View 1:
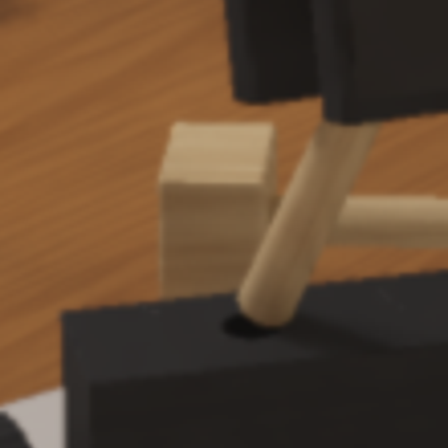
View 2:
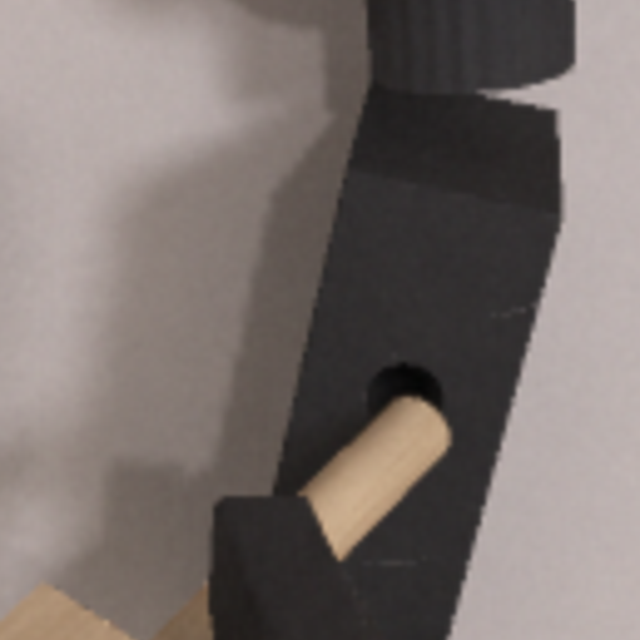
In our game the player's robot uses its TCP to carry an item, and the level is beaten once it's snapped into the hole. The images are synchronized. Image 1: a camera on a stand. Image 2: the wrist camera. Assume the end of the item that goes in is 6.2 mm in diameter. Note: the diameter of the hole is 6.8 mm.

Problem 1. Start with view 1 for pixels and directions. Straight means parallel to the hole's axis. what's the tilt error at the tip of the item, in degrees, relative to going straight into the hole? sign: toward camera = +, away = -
-20°
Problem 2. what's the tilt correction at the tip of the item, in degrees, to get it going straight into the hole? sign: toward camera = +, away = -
+20°
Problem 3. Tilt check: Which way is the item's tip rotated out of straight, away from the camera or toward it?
The tip is rotated 20° away from the camera.
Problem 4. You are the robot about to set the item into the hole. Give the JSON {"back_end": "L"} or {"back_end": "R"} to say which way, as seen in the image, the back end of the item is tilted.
{"back_end": "R"}
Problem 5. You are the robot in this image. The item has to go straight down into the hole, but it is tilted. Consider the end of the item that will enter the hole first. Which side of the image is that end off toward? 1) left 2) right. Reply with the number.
1
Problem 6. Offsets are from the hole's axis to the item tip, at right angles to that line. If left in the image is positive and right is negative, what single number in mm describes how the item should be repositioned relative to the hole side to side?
+1.5 mm
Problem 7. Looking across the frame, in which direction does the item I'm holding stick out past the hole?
To the right.
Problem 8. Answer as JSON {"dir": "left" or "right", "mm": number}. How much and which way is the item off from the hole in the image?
{"dir": "right", "mm": 1.5}
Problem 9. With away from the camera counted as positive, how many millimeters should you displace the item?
-1.9 mm
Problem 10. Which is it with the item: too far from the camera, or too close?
Too far from the camera, 1.9 mm.
